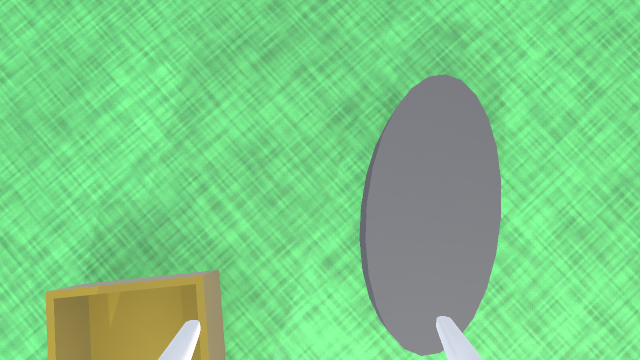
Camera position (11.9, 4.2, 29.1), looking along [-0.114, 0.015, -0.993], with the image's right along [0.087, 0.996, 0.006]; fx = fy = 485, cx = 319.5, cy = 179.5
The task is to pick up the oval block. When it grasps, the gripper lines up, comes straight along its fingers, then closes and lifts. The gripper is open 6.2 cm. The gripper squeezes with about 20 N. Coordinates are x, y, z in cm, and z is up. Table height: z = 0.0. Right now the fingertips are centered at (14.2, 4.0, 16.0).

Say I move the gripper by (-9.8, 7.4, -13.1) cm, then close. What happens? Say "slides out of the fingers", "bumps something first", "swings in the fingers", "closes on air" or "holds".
slides out of the fingers

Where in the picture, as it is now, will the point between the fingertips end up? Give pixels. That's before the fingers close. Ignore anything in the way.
(434, 89)

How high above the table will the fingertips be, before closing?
2.9 cm

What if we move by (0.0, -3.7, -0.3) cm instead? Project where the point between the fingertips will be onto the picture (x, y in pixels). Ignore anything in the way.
(181, 334)

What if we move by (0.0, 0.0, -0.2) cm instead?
(318, 322)

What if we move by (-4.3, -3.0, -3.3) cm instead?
(218, 185)

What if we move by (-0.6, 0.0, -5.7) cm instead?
(316, 282)
